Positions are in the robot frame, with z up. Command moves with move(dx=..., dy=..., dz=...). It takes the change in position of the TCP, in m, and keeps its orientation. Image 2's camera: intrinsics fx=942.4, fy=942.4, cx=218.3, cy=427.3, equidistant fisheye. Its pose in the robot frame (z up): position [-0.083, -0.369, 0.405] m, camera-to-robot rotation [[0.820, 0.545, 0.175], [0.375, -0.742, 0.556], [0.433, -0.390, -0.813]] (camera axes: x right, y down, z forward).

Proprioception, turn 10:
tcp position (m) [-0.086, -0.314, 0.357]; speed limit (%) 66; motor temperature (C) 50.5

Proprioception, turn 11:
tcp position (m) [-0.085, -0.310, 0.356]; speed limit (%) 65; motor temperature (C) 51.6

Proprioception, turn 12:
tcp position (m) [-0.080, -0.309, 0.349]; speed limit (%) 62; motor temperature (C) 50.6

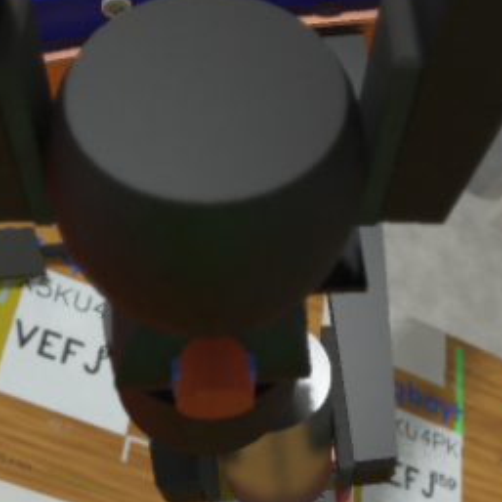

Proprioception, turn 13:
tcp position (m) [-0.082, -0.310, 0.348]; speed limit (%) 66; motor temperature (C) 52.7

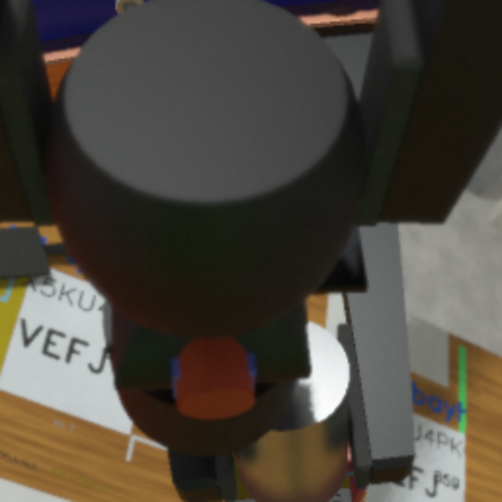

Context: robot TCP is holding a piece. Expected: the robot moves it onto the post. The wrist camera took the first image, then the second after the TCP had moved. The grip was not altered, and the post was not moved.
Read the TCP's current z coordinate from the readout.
0.348 m
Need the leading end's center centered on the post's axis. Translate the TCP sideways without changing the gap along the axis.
move(dx=0.006, dy=0.005, dz=0.005)
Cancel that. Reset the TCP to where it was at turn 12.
move(dx=0.002, dy=0.001, dz=0.001)
